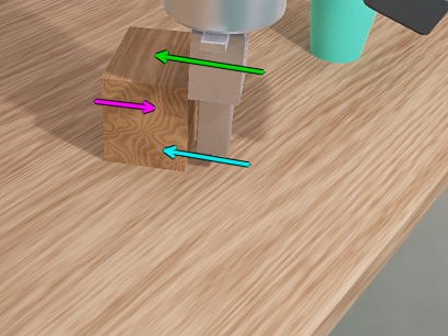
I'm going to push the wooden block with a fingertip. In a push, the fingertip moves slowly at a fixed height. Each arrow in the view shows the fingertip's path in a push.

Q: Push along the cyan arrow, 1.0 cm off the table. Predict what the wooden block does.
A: It slides, and turns clockwise by about 20° (seen from above).
